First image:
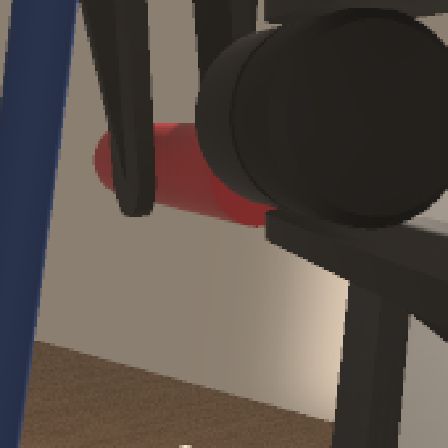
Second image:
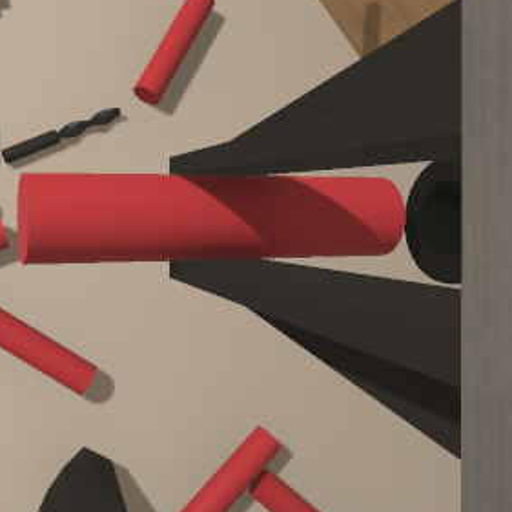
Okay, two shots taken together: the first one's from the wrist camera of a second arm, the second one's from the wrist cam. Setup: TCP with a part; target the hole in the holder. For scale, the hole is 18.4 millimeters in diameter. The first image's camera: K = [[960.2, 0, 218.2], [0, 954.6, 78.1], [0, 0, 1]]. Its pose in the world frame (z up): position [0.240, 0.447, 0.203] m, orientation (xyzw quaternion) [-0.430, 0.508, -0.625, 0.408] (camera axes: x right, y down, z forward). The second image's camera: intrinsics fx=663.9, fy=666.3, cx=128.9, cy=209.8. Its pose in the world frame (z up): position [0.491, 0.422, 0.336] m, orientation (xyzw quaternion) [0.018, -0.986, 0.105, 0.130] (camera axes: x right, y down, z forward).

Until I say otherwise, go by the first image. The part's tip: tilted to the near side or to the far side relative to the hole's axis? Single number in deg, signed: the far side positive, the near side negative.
4
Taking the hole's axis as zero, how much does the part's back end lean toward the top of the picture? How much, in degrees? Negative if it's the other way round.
-1
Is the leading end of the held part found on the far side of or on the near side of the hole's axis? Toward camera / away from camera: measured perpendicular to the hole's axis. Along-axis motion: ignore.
Far side
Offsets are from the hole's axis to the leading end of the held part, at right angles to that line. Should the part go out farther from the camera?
No
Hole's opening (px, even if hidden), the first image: [280, 117]
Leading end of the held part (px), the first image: [259, 174]
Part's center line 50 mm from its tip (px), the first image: [168, 164]
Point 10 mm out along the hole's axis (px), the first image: [259, 117]
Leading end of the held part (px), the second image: [378, 216]
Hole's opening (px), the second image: [448, 218]
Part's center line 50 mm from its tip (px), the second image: [175, 217]
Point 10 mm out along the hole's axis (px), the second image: [411, 215]
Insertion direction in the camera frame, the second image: [0.96, 0.07, 0.28]
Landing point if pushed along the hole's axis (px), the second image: [417, 219]
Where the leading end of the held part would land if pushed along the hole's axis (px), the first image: [282, 178]
